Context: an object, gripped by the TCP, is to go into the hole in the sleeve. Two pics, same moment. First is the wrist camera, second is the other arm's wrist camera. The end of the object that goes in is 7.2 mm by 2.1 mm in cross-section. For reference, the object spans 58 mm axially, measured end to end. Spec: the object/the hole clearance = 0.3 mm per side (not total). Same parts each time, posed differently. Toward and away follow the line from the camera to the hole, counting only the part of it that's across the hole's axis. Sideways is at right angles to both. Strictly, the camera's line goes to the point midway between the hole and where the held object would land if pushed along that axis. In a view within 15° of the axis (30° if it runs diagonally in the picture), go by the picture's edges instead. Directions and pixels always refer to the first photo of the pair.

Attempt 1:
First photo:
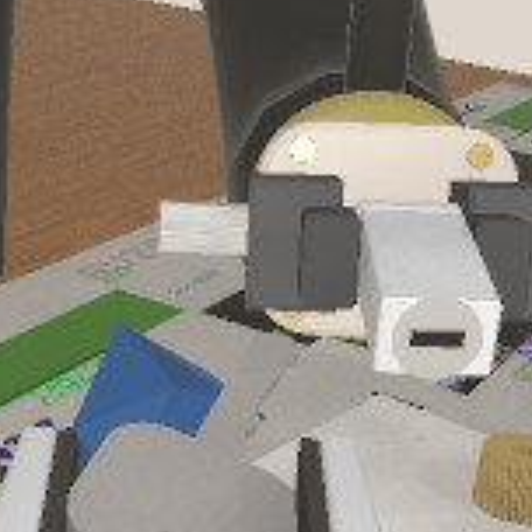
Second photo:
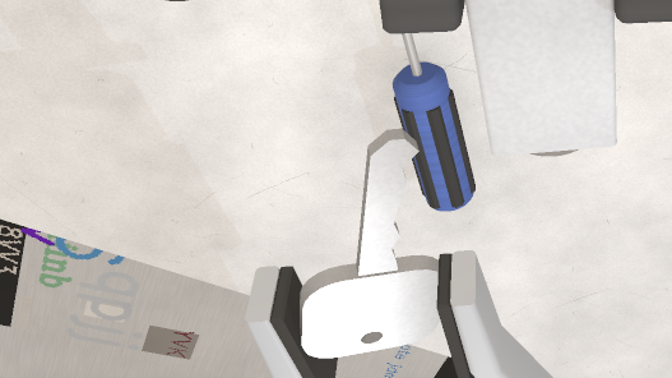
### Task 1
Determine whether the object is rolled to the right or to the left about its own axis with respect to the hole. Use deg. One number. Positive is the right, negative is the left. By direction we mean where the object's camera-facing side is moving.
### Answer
16.1

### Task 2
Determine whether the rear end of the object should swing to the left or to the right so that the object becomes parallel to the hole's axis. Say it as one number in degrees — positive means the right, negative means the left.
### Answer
16.0

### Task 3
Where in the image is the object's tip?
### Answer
[281, 340]

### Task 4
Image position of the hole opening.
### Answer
[437, 338]

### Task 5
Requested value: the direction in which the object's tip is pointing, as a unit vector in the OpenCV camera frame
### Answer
[0.29, -0.51, 0.81]

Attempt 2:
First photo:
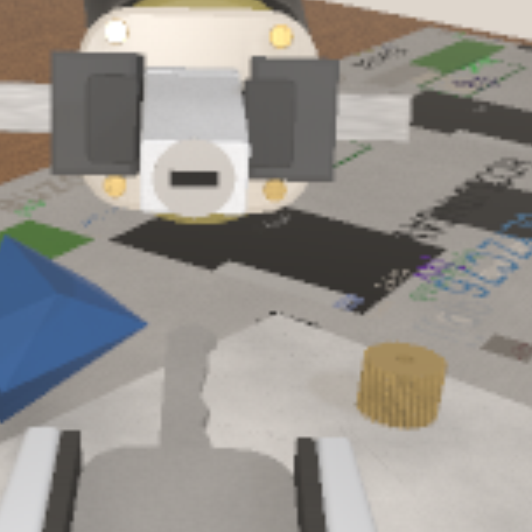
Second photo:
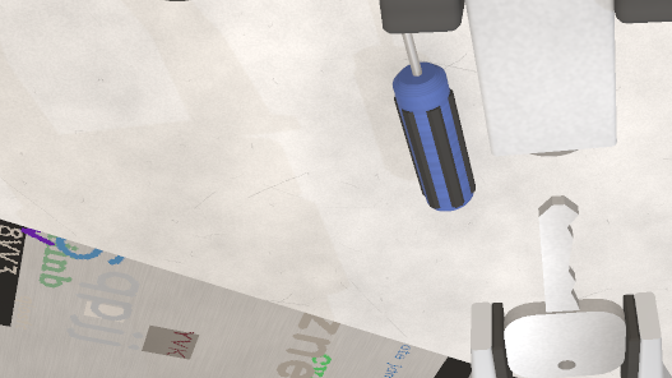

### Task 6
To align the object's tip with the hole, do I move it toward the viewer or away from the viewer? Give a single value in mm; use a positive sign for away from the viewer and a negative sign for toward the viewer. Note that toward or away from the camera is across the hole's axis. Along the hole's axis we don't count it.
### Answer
-11.1

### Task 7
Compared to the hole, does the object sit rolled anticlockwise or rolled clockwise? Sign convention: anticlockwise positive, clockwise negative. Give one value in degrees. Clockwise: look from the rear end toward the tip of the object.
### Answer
0.0

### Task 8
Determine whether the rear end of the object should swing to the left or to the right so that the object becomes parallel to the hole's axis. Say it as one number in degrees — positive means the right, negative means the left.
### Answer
1.7

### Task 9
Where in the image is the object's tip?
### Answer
[192, 330]

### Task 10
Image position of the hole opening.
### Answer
[194, 179]

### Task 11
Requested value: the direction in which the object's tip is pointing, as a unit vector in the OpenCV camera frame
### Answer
[0.01, -0.54, 0.84]

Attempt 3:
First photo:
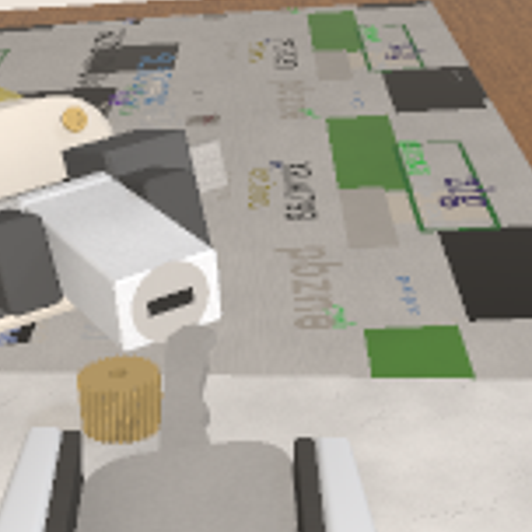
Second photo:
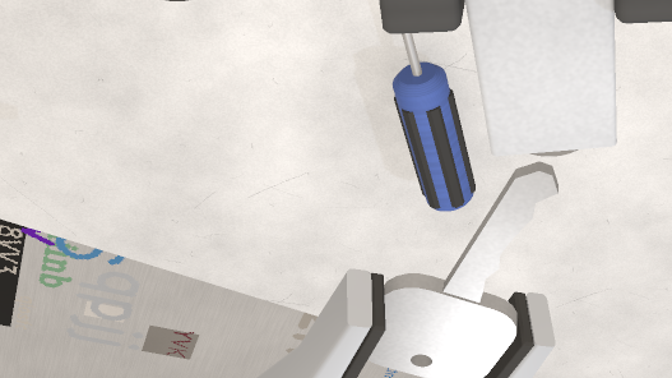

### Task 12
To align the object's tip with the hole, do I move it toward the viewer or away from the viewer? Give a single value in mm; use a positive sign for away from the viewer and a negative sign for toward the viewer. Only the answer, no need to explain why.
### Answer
0.9

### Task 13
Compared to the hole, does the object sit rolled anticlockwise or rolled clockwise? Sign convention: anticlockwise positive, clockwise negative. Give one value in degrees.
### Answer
4.1

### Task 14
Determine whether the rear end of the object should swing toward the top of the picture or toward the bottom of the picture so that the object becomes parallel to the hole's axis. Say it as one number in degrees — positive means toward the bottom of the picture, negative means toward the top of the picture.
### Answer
-21.9

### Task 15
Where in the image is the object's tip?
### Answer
[192, 330]

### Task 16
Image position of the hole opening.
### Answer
[170, 302]

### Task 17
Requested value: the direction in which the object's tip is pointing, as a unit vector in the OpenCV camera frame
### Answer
[0.01, -0.54, 0.84]

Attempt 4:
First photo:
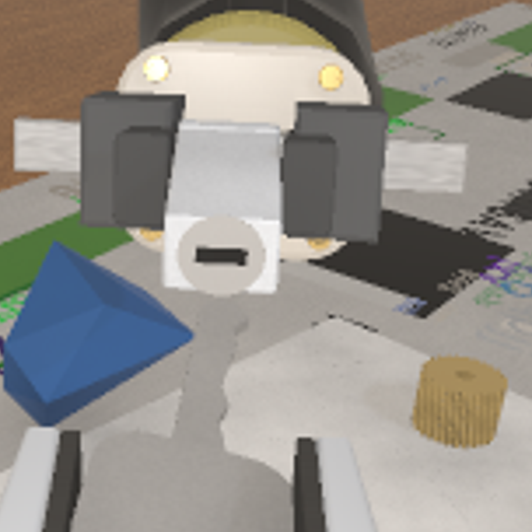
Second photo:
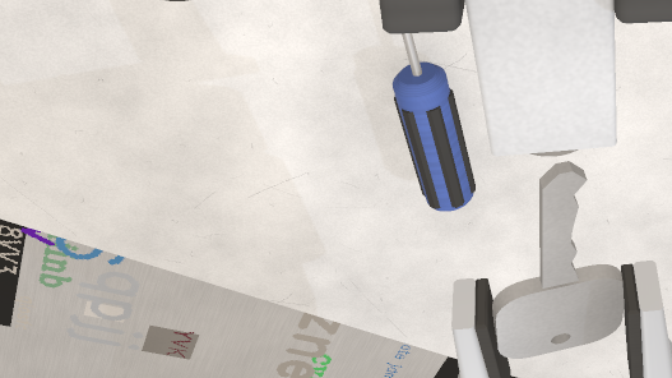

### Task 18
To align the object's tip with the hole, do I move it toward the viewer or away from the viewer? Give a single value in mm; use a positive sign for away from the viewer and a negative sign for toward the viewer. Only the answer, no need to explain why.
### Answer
-1.9

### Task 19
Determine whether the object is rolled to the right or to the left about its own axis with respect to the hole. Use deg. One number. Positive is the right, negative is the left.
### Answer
11.6

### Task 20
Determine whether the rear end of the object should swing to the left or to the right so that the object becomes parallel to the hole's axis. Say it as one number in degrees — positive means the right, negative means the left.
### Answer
4.1

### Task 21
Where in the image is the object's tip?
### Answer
[226, 305]

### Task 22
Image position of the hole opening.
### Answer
[221, 256]

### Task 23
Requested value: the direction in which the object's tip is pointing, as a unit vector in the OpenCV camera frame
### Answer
[0.11, -0.63, 0.77]

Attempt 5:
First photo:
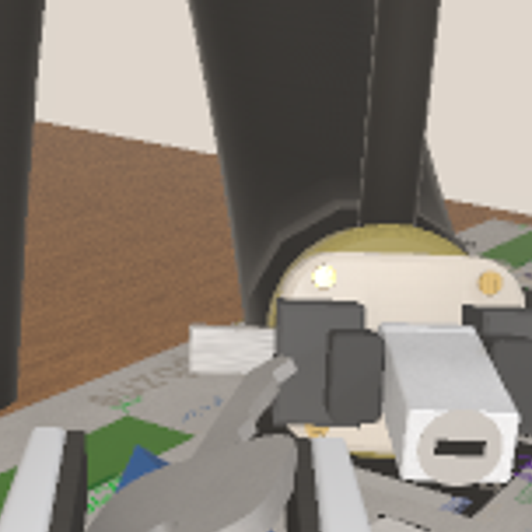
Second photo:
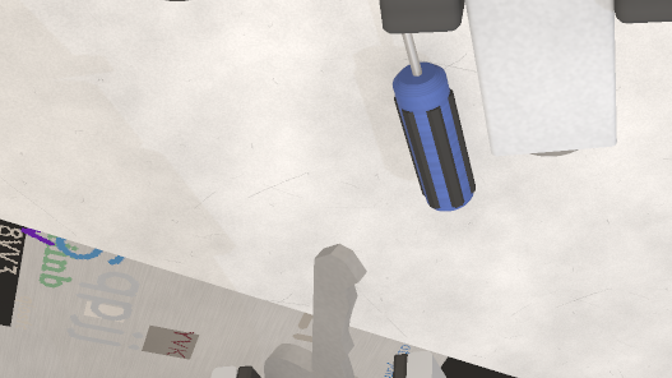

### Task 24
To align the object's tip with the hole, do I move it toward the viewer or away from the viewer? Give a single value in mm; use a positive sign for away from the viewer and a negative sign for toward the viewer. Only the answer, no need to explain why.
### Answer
24.0

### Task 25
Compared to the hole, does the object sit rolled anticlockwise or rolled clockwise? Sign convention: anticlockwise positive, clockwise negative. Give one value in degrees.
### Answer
27.0

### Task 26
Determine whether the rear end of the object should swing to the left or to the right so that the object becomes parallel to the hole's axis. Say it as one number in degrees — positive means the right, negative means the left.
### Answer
15.0

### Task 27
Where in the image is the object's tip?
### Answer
[277, 364]

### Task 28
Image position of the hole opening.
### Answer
[459, 448]

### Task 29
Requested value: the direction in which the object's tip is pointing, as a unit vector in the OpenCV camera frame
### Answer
[0.27, -0.42, 0.87]

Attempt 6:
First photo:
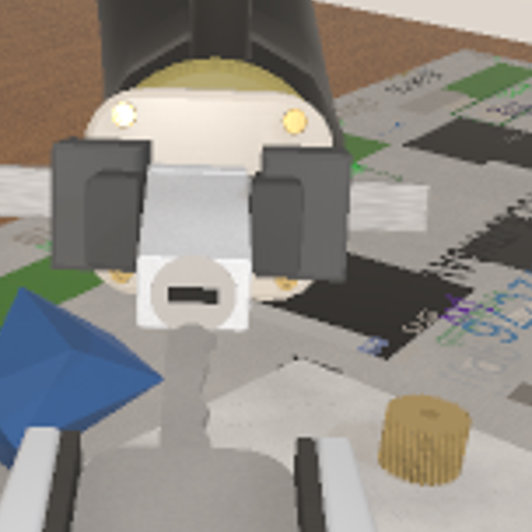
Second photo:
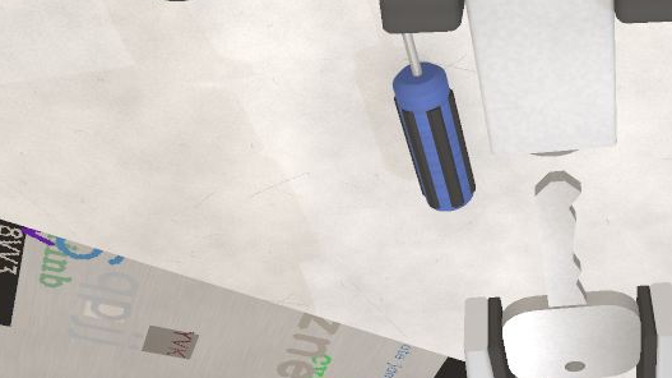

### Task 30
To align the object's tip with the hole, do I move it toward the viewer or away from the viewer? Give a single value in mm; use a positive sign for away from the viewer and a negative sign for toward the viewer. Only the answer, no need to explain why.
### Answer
0.0

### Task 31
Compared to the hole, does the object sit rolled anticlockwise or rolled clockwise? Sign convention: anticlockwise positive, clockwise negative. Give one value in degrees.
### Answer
0.0

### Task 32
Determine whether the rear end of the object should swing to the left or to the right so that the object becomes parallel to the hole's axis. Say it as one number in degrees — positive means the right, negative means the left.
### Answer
0.0

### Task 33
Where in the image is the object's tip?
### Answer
[192, 330]

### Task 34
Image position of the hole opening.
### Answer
[193, 295]

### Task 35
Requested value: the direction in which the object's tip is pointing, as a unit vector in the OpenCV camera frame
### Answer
[0.01, -0.54, 0.84]
